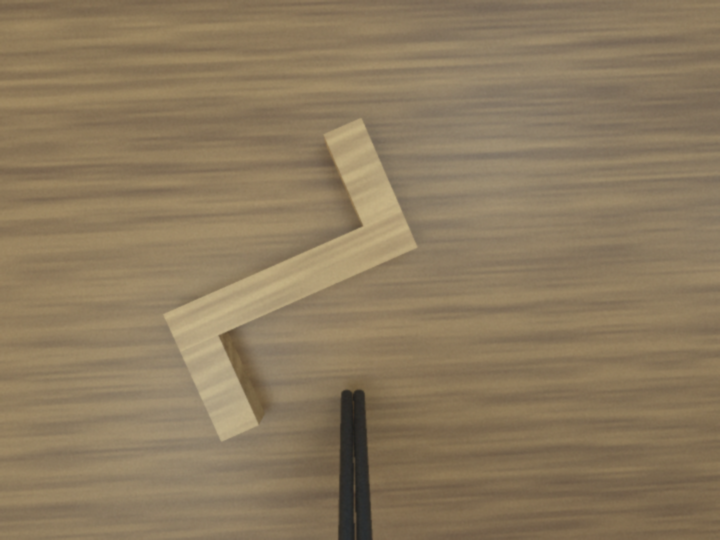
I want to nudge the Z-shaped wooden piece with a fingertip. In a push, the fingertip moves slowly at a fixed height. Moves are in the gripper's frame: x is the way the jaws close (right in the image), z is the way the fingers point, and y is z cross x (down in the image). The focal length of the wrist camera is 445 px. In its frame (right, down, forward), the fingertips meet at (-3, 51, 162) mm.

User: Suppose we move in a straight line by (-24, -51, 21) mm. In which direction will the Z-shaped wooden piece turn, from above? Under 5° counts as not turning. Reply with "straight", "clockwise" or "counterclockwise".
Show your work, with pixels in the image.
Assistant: The push goes from (353, 409) to (283, 257).
In the image, it goes mostly up.
The center of mass is at (292, 279).
The push's line passes through the center of mass.
Pushing up, through the center of mass, slides it with almost no turn.
Answer: straight

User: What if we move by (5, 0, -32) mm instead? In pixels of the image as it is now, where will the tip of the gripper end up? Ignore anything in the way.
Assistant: (370, 483)

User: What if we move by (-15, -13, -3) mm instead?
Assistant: (310, 387)
